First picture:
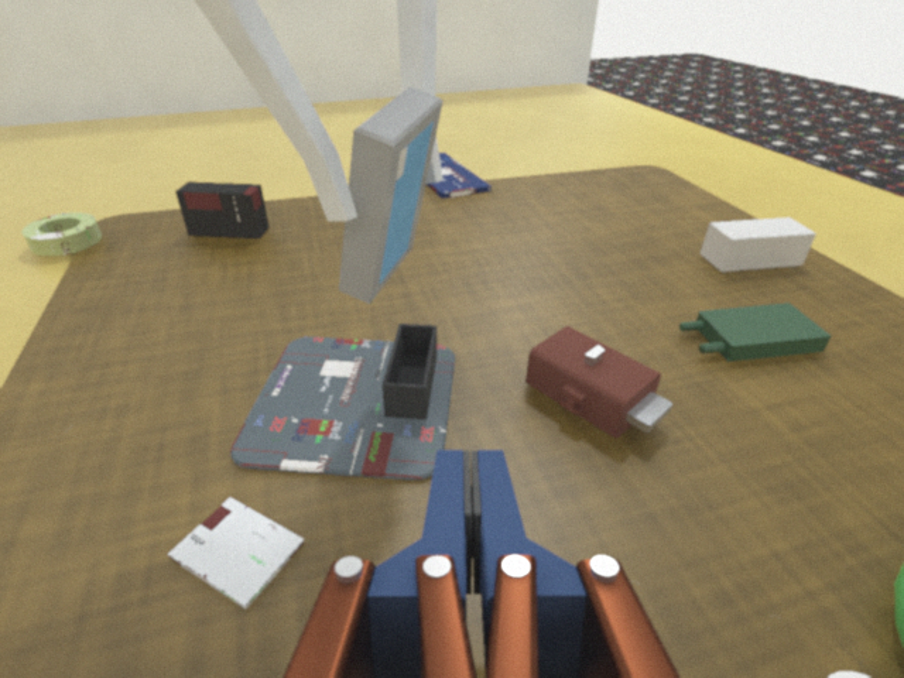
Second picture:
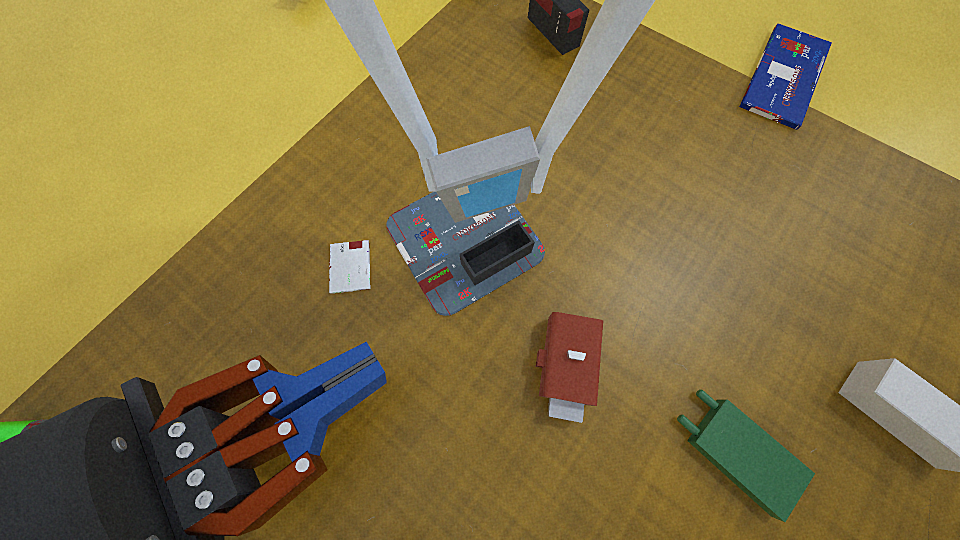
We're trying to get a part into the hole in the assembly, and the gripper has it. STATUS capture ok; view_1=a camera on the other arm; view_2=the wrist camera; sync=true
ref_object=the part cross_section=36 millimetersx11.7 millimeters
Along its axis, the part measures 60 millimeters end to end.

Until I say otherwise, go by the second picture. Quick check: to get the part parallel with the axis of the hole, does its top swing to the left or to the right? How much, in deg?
right, 1°
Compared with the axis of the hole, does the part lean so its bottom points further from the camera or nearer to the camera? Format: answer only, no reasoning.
further
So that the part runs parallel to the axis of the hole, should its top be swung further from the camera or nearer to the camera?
further
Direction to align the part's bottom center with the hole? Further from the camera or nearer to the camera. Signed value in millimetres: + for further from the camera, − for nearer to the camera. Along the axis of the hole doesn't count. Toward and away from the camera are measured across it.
-9.3
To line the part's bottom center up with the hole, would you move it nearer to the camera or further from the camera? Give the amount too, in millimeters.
nearer, 9.3 mm
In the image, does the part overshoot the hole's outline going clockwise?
Yes.
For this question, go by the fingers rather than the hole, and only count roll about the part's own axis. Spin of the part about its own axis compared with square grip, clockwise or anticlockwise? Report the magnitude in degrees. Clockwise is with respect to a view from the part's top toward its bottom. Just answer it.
anticlockwise, 18°
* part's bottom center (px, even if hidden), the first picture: (377, 270)
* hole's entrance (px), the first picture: (411, 353)
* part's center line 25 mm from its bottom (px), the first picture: (386, 212)
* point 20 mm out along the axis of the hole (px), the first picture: (410, 311)
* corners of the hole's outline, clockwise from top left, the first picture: (402, 325), (433, 327), (422, 384), (386, 382)
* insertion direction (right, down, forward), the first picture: [-0.01, 0.81, 0.59]
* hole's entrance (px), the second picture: (497, 248)
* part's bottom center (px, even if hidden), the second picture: (487, 200)
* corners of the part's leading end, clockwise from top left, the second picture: (450, 201), (517, 181), (523, 200), (456, 220)
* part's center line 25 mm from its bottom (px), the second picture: (485, 186)
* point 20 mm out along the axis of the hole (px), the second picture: (498, 233)
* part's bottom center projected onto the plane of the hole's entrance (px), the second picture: (486, 232)
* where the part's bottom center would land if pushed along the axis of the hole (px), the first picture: (383, 351)
